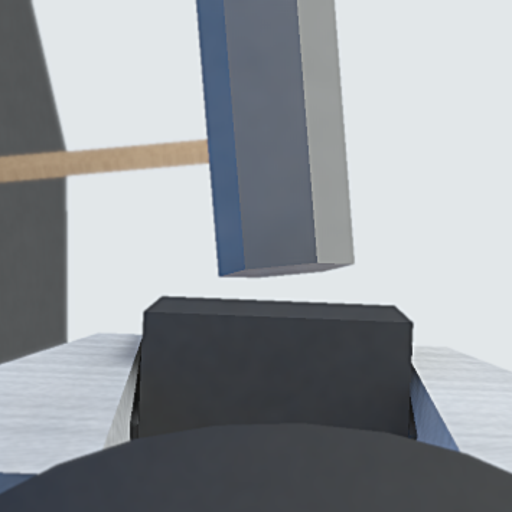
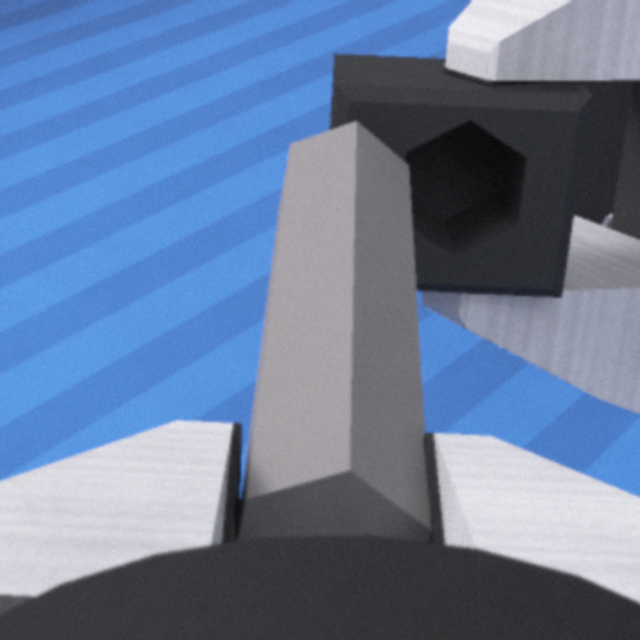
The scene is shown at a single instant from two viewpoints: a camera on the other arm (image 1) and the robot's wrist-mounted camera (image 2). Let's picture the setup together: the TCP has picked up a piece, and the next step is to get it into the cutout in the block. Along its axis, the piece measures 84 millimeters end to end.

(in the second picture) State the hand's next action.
Tilt the piece's rear end 3.3° to the right and 6.4° toward the viewer, pivoting on its leading end. Roll it 7.3° anticlockwise, as seen from its rear end. Shift the piece 15.9 mm to the right and 5.7 mm away from the viewer. Then push it straight in.
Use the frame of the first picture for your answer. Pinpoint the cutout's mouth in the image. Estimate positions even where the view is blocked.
[283, 305]
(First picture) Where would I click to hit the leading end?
[286, 270]
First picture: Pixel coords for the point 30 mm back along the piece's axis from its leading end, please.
[268, 48]
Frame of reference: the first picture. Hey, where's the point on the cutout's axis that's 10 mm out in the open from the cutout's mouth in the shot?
[286, 222]
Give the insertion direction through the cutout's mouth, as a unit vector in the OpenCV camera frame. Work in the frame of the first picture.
[-0.04, 1.00, 0.07]
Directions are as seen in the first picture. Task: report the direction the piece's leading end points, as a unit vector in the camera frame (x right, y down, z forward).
[0.08, 1.00, 0.04]
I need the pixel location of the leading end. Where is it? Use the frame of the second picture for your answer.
[342, 187]
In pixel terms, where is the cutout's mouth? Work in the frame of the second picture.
[462, 189]
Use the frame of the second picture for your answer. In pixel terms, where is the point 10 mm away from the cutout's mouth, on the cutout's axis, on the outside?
[469, 209]
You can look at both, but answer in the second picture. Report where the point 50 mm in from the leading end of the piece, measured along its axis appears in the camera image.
[336, 366]
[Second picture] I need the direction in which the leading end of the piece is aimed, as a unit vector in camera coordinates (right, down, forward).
[0.07, -0.58, 0.81]
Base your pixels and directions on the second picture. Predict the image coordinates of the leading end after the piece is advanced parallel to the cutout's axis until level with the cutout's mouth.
[342, 177]
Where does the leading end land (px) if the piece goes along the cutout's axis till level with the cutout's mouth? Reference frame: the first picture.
[284, 309]
